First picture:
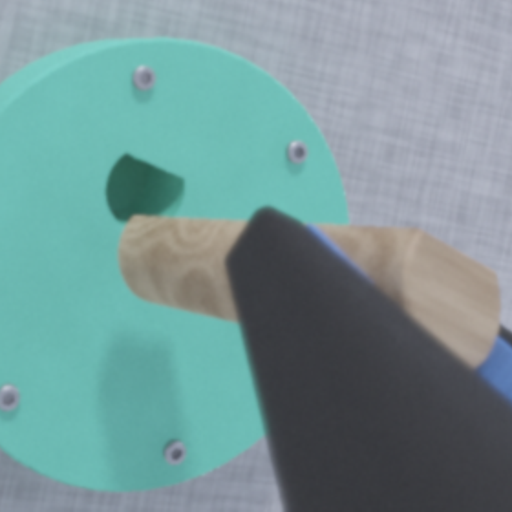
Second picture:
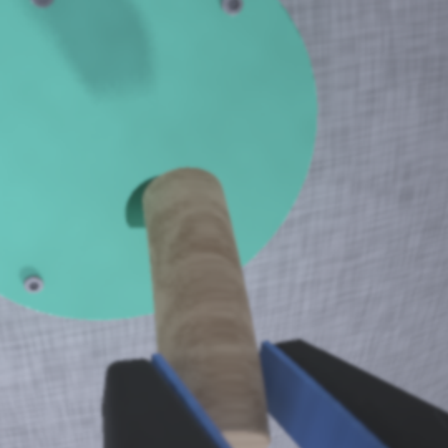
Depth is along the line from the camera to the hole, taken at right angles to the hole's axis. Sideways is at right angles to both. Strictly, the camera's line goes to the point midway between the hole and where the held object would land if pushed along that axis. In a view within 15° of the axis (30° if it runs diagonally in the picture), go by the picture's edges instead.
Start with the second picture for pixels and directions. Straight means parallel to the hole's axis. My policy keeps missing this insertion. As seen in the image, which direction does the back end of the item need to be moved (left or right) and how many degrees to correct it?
Right, 14 degrees

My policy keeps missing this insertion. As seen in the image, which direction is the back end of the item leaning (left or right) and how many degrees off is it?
Left, 14 degrees

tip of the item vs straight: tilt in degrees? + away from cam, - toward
-10°

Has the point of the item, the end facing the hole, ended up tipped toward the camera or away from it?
Toward the camera

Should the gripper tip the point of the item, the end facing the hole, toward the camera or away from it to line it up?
Away from it

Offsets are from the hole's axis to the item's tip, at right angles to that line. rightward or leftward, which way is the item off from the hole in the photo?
rightward

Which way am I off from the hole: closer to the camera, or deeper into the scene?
Closer to the camera.
